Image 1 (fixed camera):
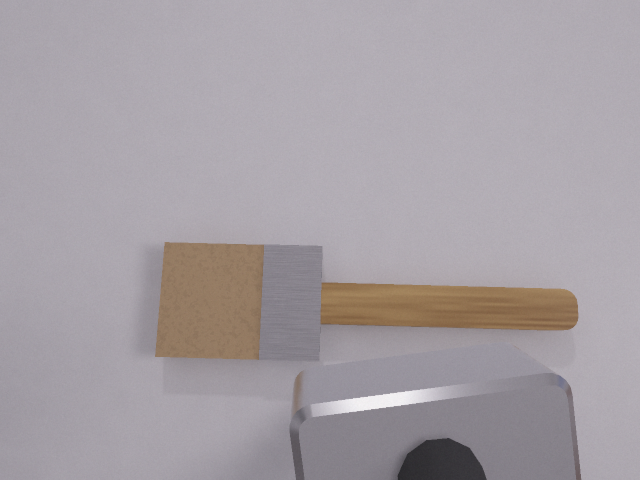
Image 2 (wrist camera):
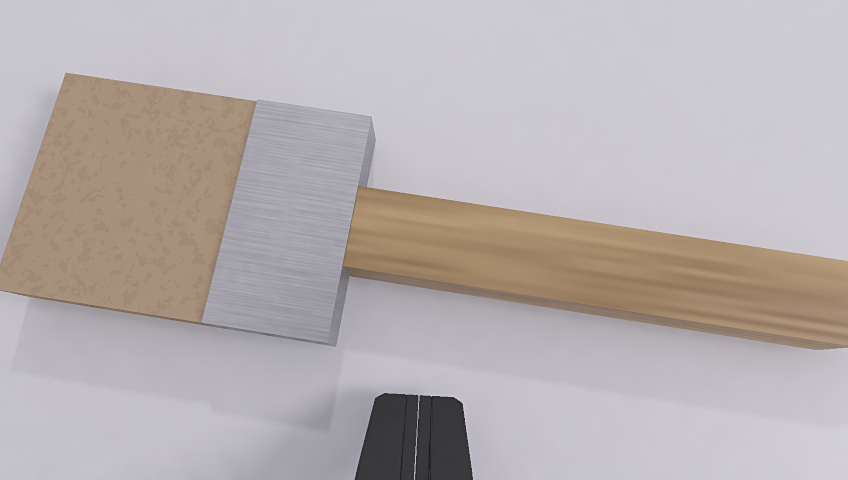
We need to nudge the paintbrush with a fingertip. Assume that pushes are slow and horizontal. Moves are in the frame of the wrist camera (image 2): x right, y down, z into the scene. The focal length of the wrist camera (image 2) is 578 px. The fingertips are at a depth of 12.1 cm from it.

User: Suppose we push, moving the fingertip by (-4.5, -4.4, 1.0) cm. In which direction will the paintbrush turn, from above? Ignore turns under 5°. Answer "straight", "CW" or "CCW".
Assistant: CW

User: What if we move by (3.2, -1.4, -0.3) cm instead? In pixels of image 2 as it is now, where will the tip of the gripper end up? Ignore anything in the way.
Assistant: (577, 338)

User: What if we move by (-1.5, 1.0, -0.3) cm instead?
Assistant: (344, 455)
